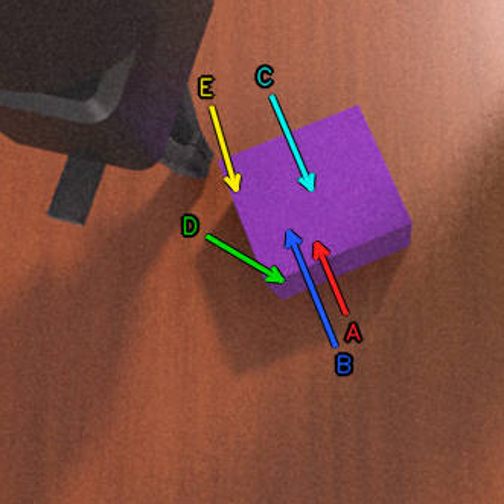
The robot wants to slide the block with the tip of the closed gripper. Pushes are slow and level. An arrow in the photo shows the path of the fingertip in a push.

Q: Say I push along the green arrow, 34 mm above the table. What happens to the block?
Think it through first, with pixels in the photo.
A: The push goes from (207, 236) to (281, 279).
In the photo, it goes mostly right.
The center of mass is at (319, 205). Projected to the push's height, it's at (315, 196).
The push's line passes below the center of mass.
Pushing right, below the center of mass, turns it counterclockwise.
Answer: It slides, and turns counterclockwise by about 20° (seen from above).
